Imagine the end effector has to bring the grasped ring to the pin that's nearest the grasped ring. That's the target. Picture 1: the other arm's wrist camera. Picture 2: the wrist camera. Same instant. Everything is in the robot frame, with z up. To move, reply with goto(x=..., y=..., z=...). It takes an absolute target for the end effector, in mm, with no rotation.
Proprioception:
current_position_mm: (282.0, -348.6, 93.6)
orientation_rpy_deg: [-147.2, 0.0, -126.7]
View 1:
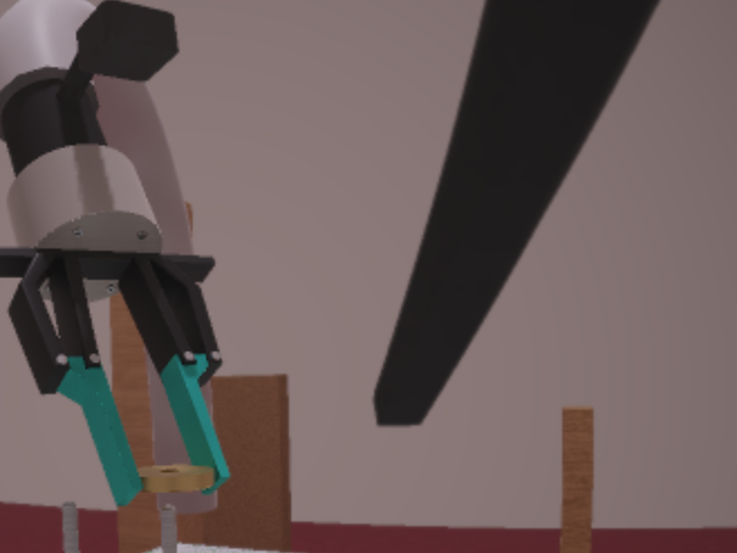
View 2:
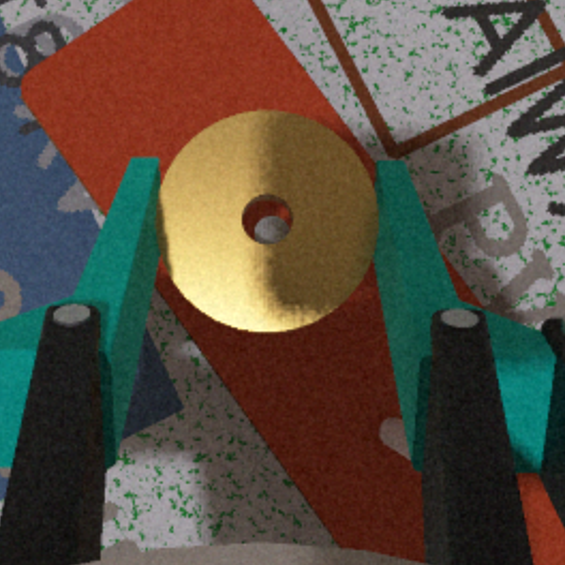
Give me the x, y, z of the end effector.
(282.0, -348.6, 93.6)
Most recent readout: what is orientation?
[-147.2, 0.0, -126.7]
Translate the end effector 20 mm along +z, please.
goto(x=282.0, y=-348.6, z=113.6)
